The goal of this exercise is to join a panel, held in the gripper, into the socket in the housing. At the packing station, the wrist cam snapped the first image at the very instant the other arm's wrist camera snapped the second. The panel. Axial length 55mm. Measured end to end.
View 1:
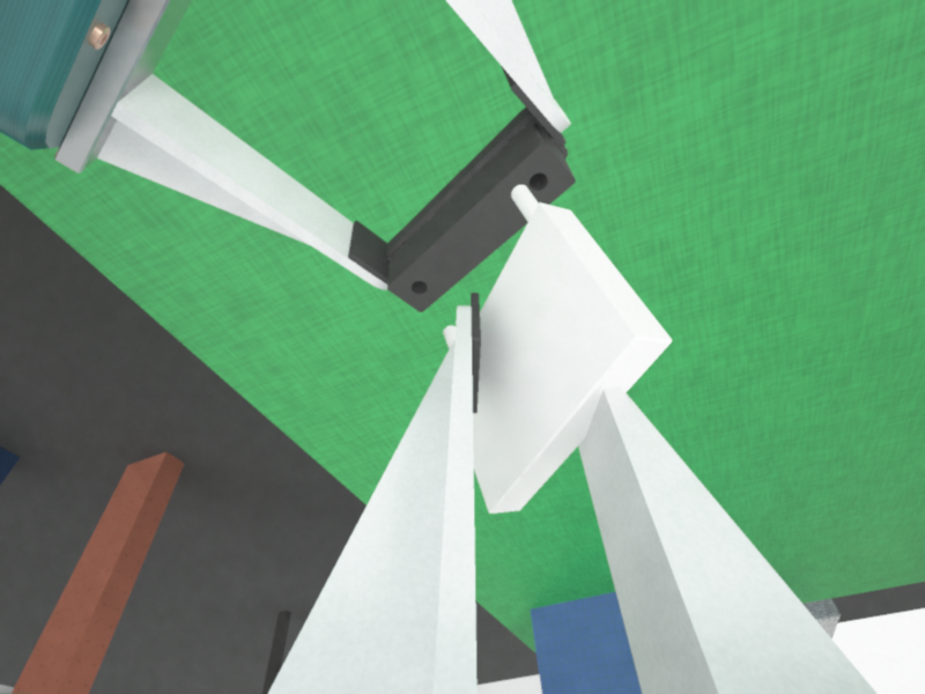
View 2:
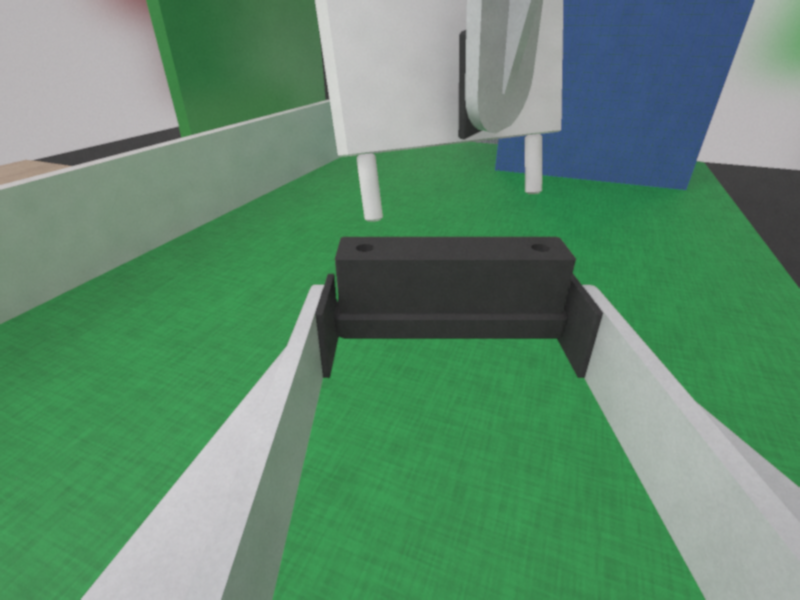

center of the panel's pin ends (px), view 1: (480, 267)
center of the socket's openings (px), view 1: (474, 238)
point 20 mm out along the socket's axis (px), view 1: (480, 281)
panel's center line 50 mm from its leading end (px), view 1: (555, 419)
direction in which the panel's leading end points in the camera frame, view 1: [-0.28, -0.71, 0.64]
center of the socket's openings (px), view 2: (452, 247)
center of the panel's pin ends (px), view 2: (459, 205)
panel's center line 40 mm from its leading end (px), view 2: (448, 23)
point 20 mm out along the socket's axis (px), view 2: (458, 170)
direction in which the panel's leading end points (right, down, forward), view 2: [0.11, 0.94, 0.33]
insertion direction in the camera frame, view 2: [0.00, 0.85, 0.53]
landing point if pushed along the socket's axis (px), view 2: (456, 243)
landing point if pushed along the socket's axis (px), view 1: (477, 246)

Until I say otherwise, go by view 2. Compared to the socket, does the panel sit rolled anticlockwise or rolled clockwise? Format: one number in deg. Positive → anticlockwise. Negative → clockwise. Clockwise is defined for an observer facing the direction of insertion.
23

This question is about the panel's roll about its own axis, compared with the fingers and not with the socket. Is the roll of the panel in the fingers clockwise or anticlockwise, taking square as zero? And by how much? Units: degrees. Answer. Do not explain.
clockwise, 22°

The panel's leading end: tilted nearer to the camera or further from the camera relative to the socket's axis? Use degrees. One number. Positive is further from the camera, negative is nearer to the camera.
-12

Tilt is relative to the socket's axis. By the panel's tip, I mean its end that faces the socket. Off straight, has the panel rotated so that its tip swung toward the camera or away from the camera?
Toward the camera

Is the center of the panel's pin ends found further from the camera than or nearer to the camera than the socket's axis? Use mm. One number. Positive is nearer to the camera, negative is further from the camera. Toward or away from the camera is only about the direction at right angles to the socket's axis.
-2.6

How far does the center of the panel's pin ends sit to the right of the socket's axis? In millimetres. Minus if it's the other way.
0.9

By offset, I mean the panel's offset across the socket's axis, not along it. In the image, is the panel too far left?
No

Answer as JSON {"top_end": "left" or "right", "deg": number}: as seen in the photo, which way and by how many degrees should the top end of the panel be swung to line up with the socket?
{"top_end": "right", "deg": 8}

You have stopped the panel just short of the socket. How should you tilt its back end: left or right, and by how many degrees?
Right, 8°

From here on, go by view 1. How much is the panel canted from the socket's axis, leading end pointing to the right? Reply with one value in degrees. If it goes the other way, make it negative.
-12
